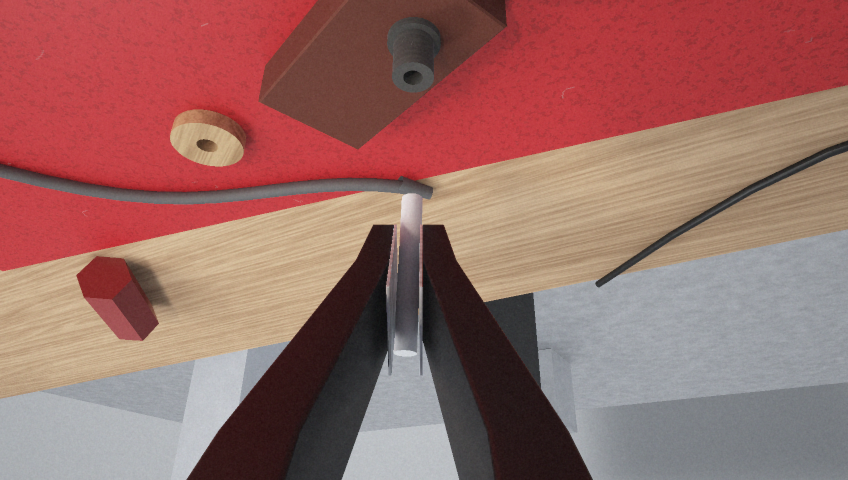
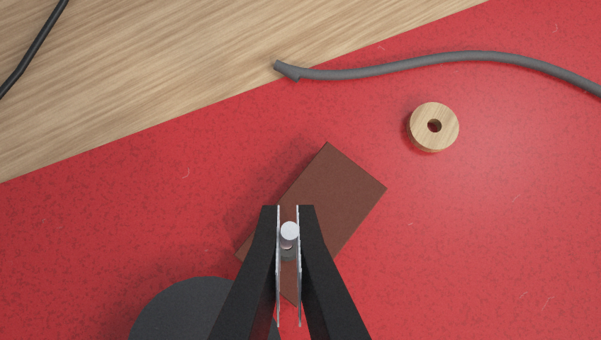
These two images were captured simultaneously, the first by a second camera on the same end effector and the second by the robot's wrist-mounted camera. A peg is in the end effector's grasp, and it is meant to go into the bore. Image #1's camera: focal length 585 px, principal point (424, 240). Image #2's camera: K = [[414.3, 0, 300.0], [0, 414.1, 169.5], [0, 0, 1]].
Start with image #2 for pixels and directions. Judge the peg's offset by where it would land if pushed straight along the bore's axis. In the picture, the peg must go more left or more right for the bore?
More right

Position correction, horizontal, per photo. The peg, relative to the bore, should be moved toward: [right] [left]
Right

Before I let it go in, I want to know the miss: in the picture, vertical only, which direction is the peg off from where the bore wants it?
Down

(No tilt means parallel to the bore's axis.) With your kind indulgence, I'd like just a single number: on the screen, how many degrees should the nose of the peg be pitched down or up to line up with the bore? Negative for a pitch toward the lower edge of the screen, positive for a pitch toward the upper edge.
+2°

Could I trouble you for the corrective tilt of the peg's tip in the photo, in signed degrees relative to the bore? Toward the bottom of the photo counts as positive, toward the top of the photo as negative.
-2°

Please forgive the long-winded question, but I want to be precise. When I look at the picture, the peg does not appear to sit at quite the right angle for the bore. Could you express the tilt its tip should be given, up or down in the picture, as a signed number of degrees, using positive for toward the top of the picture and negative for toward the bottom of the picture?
+2°
